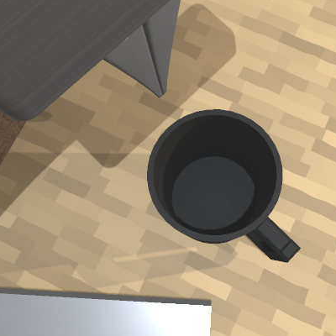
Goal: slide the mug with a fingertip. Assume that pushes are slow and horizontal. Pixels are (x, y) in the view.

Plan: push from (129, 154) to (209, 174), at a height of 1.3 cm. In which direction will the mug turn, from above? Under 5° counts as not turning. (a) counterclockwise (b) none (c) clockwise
c
